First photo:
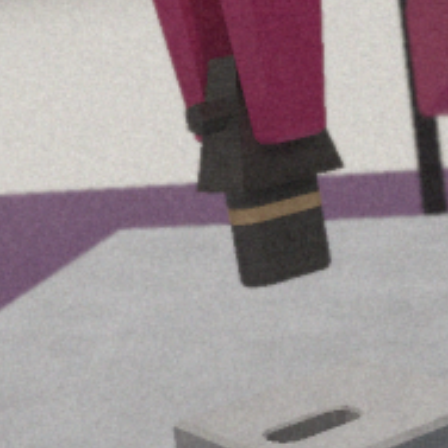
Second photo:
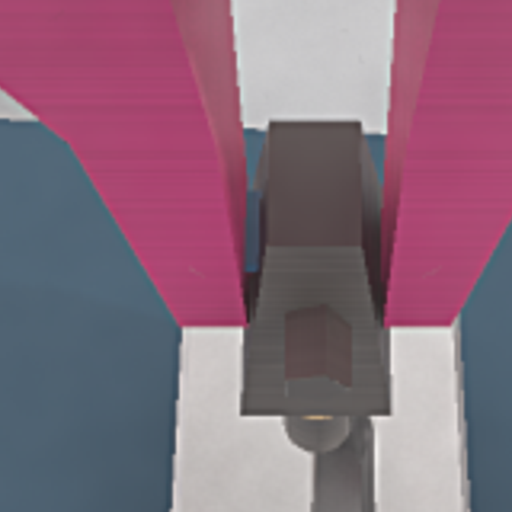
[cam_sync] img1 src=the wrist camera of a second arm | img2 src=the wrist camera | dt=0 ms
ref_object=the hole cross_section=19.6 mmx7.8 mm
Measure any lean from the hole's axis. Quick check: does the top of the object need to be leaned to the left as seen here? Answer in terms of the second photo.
No.
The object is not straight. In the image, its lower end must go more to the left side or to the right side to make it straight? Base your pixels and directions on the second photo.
left
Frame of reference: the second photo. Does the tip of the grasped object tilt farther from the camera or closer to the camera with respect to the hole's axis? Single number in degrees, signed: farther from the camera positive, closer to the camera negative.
1
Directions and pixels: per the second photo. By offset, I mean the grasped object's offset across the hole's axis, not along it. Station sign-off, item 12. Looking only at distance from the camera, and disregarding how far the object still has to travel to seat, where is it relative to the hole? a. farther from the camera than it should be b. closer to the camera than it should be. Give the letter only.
a
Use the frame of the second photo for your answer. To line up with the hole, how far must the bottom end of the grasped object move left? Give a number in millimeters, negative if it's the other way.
-5.7
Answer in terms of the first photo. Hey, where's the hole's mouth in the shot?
[313, 423]
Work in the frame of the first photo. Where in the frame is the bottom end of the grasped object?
[287, 275]
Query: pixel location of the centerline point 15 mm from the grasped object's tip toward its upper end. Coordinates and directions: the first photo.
[273, 195]
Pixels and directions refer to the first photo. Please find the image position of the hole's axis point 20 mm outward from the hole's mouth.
[299, 316]
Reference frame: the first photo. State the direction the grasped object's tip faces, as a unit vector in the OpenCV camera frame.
[0.17, 0.98, 0.02]
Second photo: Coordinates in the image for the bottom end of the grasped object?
[317, 374]
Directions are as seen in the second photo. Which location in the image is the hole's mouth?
[345, 469]
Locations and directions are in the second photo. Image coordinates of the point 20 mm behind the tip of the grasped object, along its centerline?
[316, 296]
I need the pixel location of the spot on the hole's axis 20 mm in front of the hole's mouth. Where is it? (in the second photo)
[359, 416]
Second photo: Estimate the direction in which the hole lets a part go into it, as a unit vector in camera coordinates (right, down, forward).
[-0.07, 0.45, 0.89]
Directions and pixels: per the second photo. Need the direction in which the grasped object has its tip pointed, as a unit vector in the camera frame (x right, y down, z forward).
[0.00, 0.45, 0.89]
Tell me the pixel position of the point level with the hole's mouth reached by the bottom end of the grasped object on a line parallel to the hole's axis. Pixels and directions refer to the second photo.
[305, 450]
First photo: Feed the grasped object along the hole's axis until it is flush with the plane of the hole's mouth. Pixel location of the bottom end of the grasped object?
[304, 413]
